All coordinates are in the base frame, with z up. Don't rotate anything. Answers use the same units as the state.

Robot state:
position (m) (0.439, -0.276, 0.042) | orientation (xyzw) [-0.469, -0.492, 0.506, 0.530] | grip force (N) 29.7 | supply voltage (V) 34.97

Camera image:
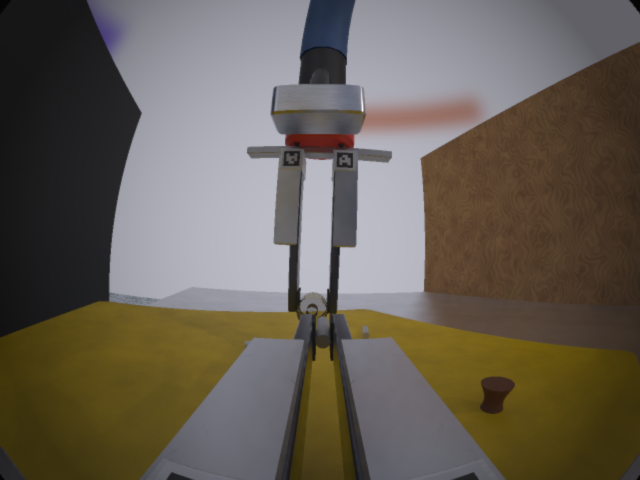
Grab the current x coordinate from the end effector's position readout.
0.439
